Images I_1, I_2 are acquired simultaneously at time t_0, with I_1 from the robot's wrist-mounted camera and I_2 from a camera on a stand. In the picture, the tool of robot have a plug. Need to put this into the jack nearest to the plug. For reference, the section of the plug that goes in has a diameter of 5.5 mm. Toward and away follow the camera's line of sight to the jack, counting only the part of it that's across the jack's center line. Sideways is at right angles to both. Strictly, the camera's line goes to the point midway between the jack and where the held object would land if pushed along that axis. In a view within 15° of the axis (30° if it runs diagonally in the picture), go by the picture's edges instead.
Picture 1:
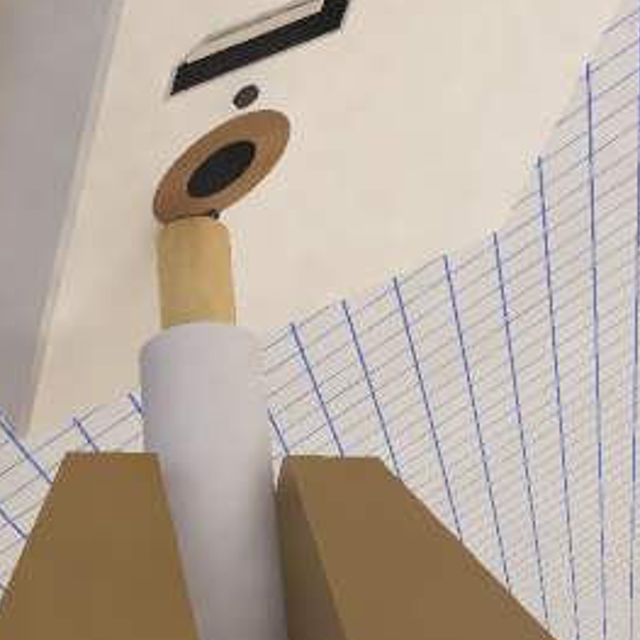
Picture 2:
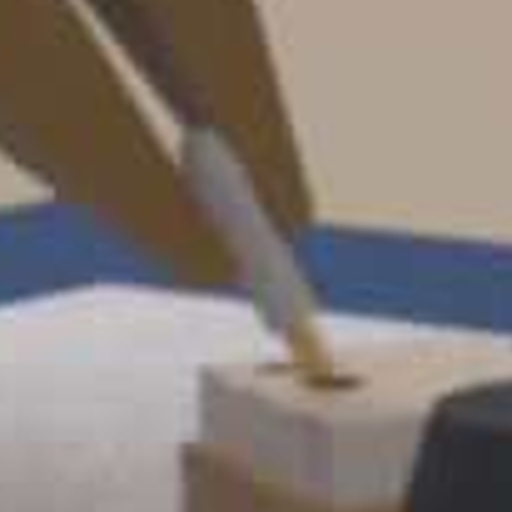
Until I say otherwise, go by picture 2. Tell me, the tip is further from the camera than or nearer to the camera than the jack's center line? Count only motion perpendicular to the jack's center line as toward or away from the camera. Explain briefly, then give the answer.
Picture 2: tip at (322, 375), jack at (332, 381)
Picture 1: tip at (191, 229), jack at (221, 169)
Let g be the gap along the axis, d the offset away from picture 2's camera, and s the offset to the right in picture 2
s ≈ -1.6 mm
In picture 2 it looks 1.1 mm out along the axis: 0.98 g + 0.2 d = 1.1
In picture 1 it looks -4.4 mm across the axis (right is positive): 0.83 d + 0.56 s = -4.4
Solving: g = 2.0 mm, d = -4.2 mm
So: nearer
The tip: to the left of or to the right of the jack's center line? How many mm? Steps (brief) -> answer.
Tip at (322, 375), jack at (332, 381)
Gap along the axis ≈ 2.0 mm
Pushed straight in, it lands at (322, 387)
Its miss has a component of 10.2 px to the left
Scale that way ≈ 6.2 px/mm
Offset = 10.2 / 6.2 = 1.6 mm
So: left, 1.6 mm
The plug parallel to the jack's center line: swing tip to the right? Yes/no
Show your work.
Tip at (322, 375)
30 mm back along its center line: (237, 220)
If it were straight, that would be at (317, 186)
The difference has a component of 79.9 px to the left
At about 6.36 px/mm, that's 79.9 / 6.36 = 12.6 mm
Its tail end leans asin(12.6 / 30) = 25° that way, so its tip points to the right
So: no
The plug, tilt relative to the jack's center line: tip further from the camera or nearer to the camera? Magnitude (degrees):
further, 15 deg
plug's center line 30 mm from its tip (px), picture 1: (217, 590)
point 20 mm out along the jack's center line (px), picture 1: (375, 369)
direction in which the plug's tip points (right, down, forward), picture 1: [0.02, -0.89, 0.45]
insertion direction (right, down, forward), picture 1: [-0.46, -0.78, 0.42]
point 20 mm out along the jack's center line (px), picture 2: (329, 258)
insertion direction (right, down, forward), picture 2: [0.03, 0.94, 0.34]
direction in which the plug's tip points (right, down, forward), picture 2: [0.45, 0.73, 0.51]
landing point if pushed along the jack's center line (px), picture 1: (177, 210)
